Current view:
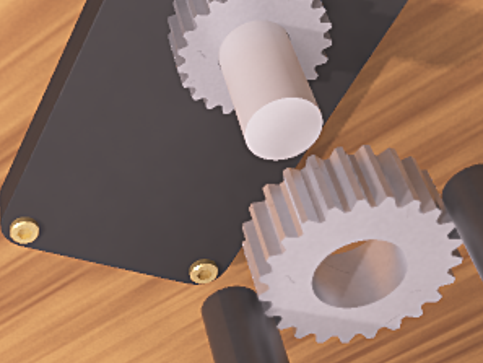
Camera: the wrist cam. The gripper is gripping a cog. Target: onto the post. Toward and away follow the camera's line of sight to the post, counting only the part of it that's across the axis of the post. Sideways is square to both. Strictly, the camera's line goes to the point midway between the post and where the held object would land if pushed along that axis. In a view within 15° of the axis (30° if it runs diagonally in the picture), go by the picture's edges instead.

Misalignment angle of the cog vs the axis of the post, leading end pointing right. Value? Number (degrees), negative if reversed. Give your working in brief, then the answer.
Leading end at [338, 221]
10 mm back along its center line: [357, 270]
If it were straight, that would be at [357, 270]
The difference has a component of 0.3 px right
At about 7.62 px/mm, that's 0.3 / 7.62 = 0.0 mm
Its tail end leans asin(0.0 / 10) = 0° that way
Answer: 0
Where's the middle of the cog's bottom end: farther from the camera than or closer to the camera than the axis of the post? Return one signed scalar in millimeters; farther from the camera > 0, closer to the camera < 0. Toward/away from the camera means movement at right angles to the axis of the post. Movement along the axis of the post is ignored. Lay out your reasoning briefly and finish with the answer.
Leading end at [338, 221], post at [283, 129]
Gap along the axis ≈ 29.3 mm
Pushed straight on, it lands at [290, 101]
Its miss has a component of 23.7 px closer to the camera
Scale that way ≈ 4.71 px/mm
Offset = 23.7 / 4.71 = 5.0 mm
Answer: -5.0
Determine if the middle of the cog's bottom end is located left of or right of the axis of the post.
Right
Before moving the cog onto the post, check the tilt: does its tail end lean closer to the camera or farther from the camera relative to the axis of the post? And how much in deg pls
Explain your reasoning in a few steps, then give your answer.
If it were straight, the cog would be seen about 45° from end-on
It's seen about 45° from end-on
Its tail end leans 45 - 45 = 0°
Answer: 0°
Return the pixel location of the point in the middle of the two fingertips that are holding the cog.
[353, 258]
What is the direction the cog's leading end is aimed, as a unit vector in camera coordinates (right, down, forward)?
[-0.05, -0.71, 0.70]
